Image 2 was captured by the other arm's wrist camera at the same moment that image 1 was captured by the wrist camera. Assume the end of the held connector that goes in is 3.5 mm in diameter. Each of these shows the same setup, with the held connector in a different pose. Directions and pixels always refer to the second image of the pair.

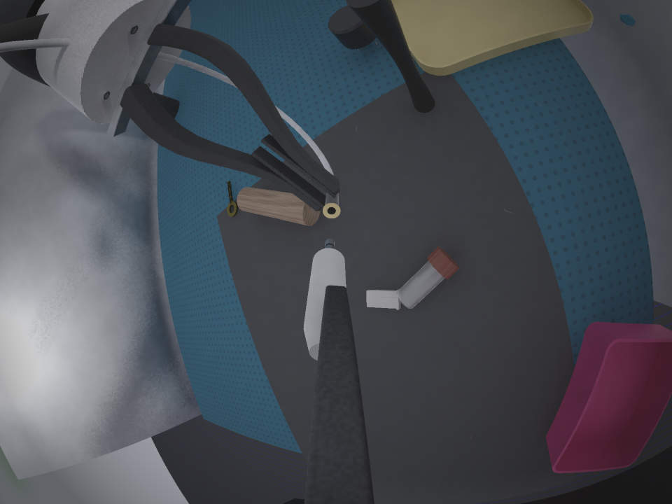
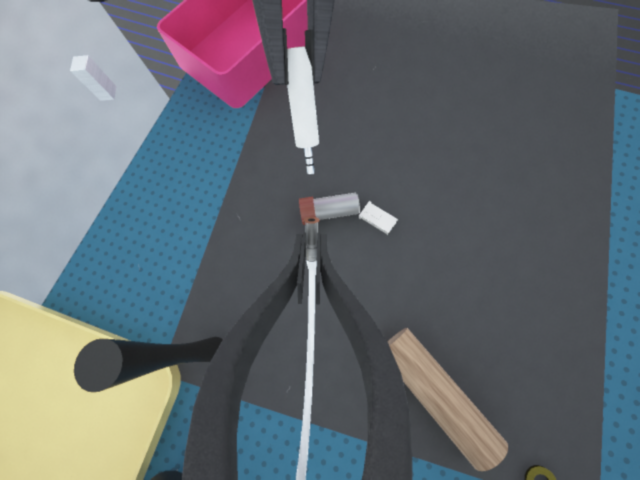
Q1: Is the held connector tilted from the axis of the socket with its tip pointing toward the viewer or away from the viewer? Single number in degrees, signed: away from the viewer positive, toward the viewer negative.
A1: 4.2
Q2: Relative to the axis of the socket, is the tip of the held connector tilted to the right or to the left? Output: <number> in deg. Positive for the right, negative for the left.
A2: 6.1
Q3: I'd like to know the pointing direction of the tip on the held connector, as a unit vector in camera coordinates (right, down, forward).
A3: [0.11, 0.81, 0.57]

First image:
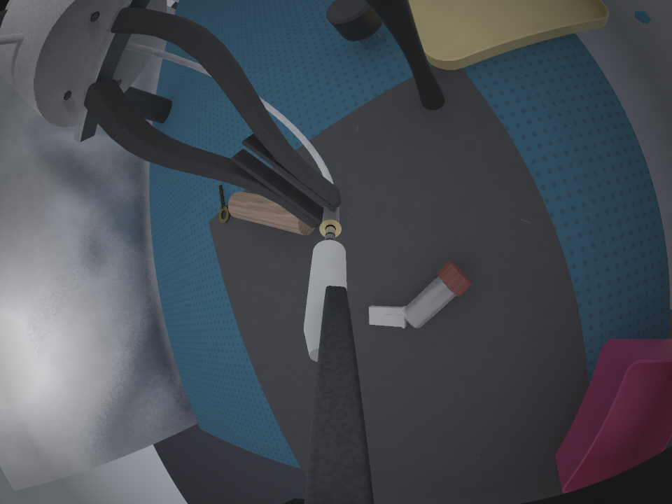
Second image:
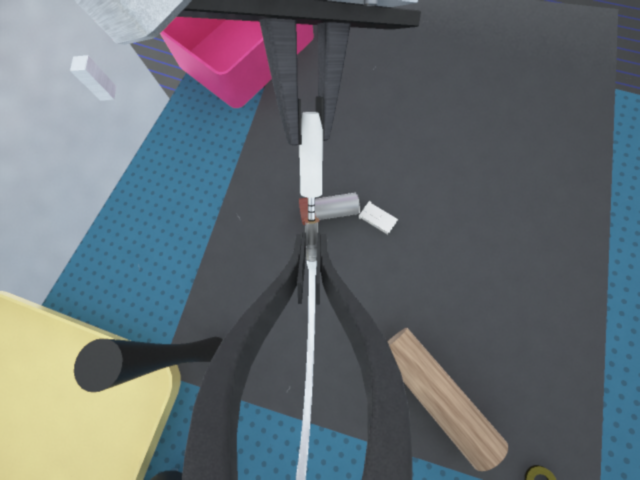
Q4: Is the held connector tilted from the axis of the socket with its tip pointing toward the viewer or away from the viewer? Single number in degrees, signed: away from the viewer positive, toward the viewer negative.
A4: 0.0
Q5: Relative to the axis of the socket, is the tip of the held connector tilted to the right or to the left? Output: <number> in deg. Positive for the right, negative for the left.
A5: 0.0
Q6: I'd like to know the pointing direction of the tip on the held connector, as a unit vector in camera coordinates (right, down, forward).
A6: [0.01, 0.86, 0.51]

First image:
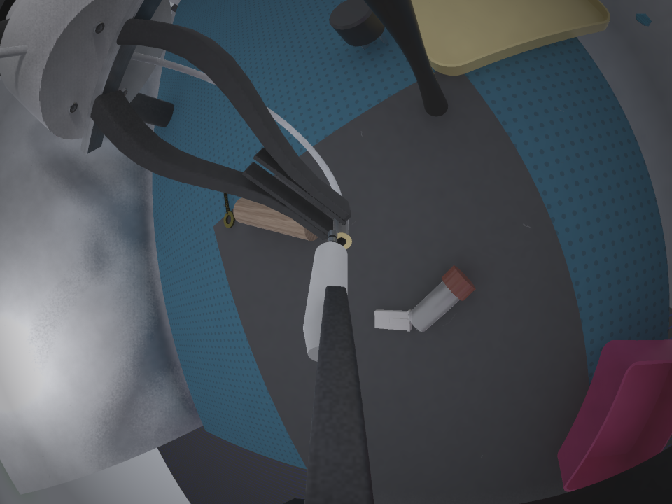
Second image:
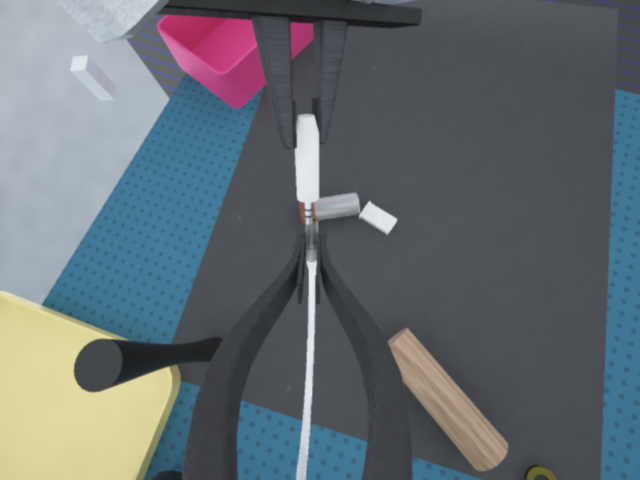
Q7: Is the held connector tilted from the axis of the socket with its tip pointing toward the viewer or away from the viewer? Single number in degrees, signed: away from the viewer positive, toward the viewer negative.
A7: 2.3
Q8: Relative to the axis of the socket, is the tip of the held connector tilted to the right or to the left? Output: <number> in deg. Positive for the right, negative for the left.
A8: 0.6
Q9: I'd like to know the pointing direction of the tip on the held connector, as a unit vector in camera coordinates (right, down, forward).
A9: [0.02, 0.84, 0.55]

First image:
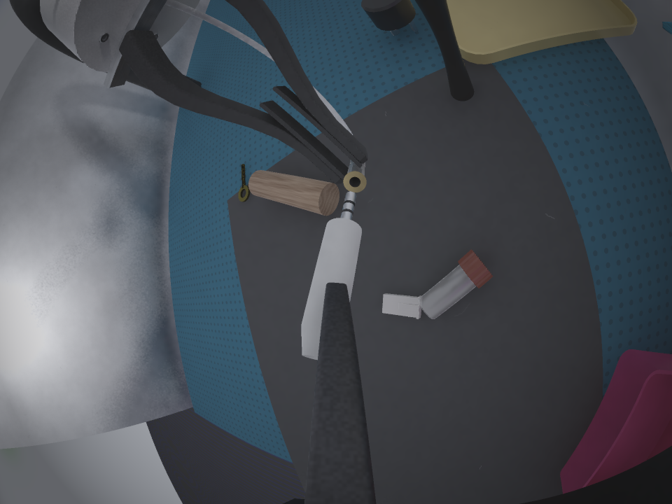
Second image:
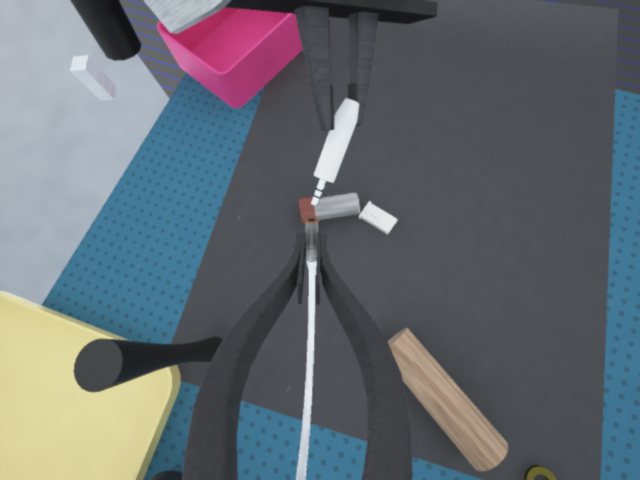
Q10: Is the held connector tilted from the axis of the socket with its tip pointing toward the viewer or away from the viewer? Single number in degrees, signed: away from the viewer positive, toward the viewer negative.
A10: -12.3
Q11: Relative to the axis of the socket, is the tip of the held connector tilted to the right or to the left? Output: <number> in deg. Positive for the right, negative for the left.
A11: -20.4
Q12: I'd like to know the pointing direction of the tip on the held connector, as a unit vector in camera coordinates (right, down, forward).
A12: [-0.34, 0.89, 0.30]

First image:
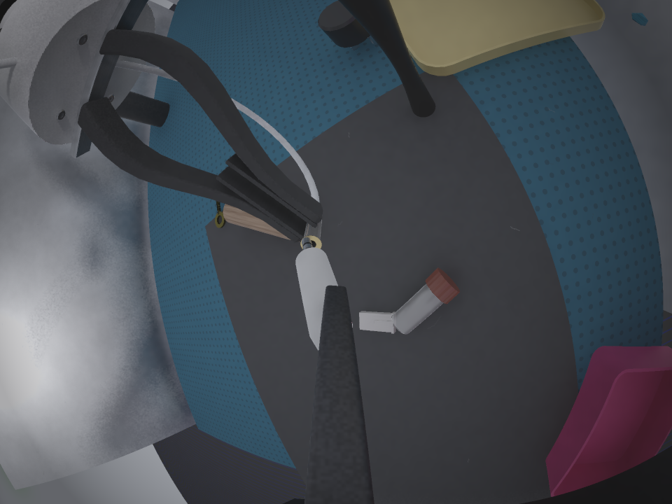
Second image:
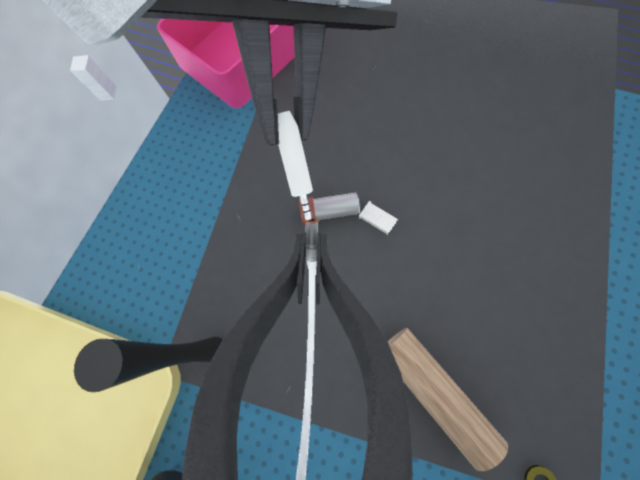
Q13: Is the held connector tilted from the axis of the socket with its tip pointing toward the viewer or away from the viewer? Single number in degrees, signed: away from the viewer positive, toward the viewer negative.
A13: -7.3
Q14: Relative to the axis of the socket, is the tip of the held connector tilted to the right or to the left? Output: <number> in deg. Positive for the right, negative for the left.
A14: 12.7
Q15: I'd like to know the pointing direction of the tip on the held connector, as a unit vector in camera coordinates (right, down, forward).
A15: [0.23, 0.89, 0.39]

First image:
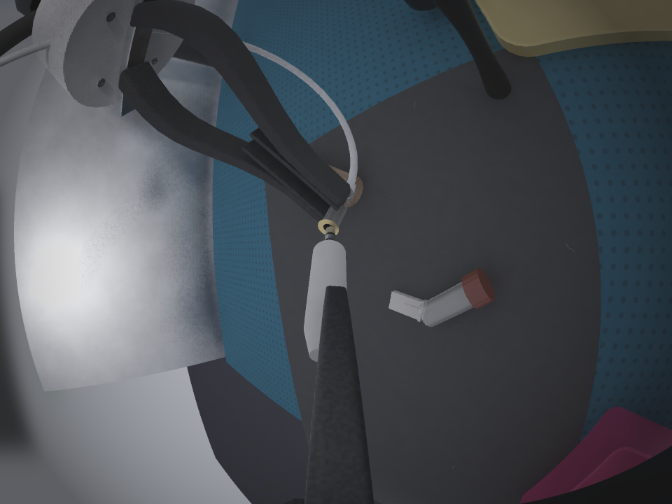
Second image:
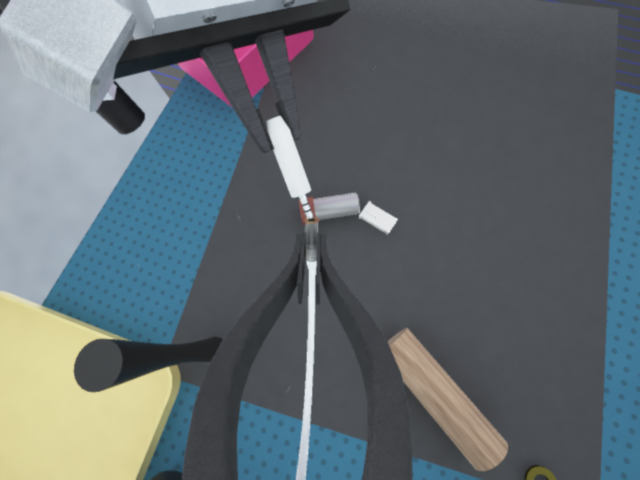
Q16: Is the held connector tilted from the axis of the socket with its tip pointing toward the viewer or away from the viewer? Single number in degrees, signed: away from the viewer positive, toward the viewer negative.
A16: -7.8
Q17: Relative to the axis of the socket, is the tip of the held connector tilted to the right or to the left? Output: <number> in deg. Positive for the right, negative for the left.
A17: 18.9
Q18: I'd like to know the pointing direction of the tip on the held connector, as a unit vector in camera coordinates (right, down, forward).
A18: [0.33, 0.87, 0.37]
